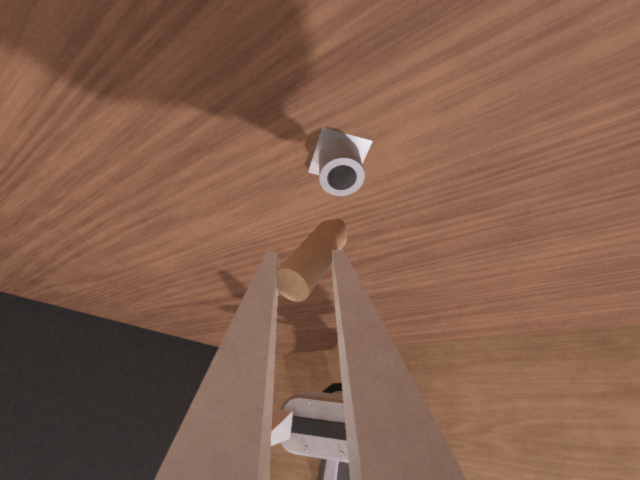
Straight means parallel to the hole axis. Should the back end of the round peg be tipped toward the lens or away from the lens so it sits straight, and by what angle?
Away from the lens, 17°
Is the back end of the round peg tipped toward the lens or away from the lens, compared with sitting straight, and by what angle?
Toward the lens, 17°
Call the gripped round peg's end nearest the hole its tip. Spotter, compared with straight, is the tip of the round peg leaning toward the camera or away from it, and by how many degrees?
Away from the camera, 17°
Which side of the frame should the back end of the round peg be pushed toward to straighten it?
Right
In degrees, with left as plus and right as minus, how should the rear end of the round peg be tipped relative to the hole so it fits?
-24°
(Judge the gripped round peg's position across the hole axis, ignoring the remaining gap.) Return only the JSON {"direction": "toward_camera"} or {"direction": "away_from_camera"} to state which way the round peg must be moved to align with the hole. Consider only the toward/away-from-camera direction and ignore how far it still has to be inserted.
{"direction": "toward_camera"}
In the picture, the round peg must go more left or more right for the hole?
More right
